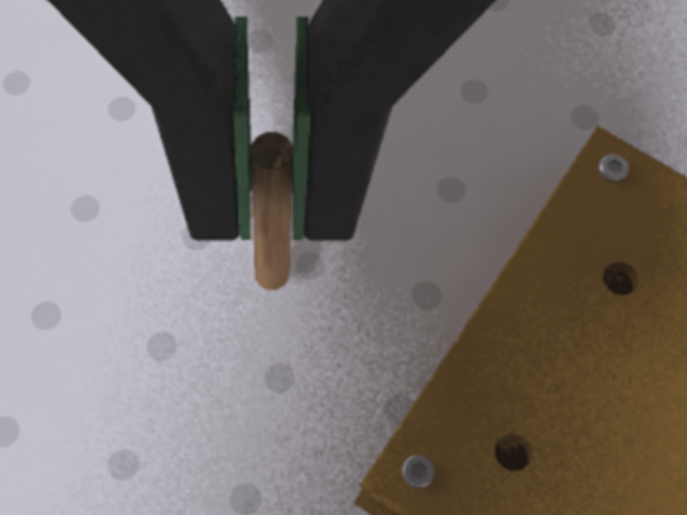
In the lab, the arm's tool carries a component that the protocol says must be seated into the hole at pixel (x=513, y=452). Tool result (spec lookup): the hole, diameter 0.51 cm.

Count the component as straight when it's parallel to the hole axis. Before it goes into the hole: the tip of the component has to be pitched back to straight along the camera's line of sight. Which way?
Away from the lens
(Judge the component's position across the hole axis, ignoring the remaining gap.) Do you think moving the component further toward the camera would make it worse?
No
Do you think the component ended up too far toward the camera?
No
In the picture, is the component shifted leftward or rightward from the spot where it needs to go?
It's shifted leftward.
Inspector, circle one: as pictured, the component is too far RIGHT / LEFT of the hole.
Left
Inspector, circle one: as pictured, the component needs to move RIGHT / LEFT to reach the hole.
Right
